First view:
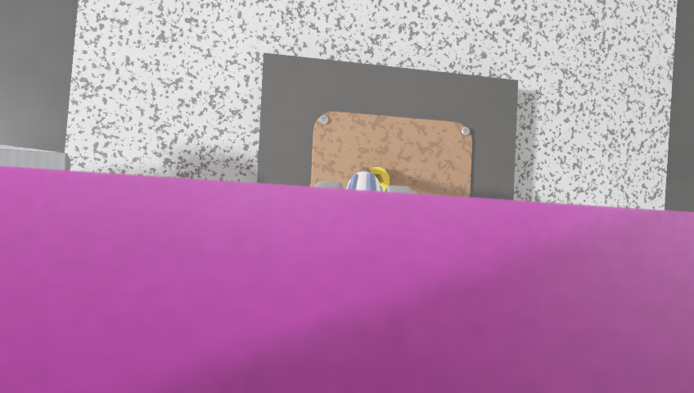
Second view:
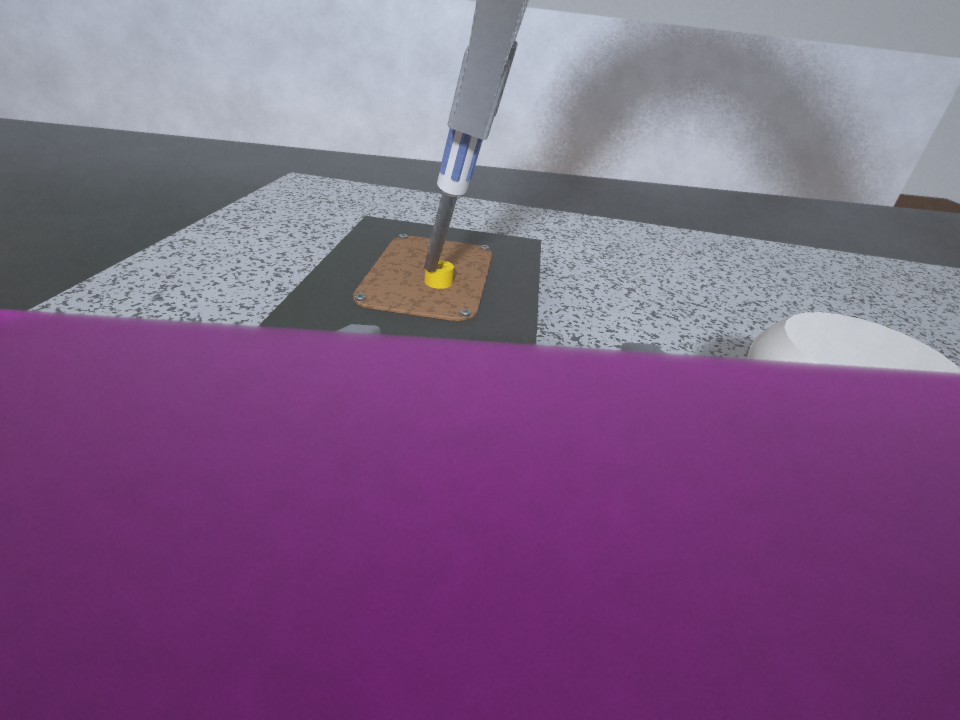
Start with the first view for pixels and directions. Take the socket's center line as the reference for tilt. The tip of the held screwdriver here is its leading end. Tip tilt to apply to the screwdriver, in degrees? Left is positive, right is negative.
+13°
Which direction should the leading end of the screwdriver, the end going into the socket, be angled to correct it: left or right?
left
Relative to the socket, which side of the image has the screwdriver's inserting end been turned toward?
Right
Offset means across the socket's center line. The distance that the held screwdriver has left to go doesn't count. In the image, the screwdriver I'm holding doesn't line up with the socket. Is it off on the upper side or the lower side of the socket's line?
upper
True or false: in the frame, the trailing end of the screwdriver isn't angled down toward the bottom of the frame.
False
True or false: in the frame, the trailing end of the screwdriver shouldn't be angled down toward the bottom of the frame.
True
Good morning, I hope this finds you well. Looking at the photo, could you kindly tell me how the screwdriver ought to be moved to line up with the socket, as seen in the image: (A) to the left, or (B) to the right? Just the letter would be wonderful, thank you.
B
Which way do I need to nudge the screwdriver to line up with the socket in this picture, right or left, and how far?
Right, 6.9 mm
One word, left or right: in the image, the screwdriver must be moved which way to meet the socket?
right
